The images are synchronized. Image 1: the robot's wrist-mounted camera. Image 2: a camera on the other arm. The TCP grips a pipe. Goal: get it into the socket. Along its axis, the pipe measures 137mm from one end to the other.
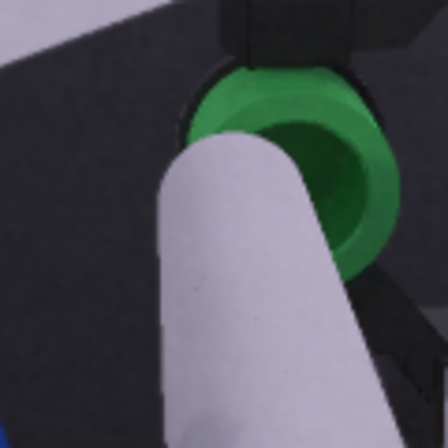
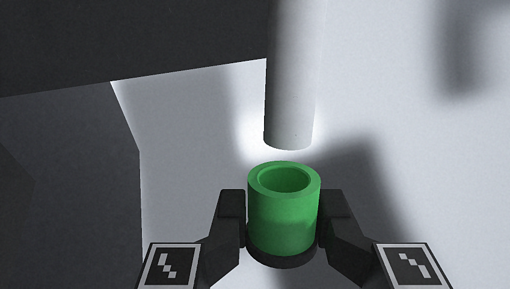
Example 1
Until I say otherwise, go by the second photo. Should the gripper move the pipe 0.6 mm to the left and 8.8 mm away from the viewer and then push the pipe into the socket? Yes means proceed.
No. That move goes the wrong way. Move the pipe 0.6 mm to the left and 8.8 mm toward the viewer. Then slide it straight in.
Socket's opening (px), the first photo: (296, 194)
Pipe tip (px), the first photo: (232, 205)
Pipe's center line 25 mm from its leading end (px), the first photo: (243, 259)
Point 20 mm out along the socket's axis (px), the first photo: (310, 237)
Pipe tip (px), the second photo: (287, 140)
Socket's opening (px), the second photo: (283, 177)
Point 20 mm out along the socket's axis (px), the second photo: (286, 126)
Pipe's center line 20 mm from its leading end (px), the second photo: (291, 87)
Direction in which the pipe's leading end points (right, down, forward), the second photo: [-0.02, 0.91, 0.42]
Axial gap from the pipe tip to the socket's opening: 11.1 mm
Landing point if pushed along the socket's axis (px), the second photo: (285, 166)
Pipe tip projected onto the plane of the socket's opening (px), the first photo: (228, 182)
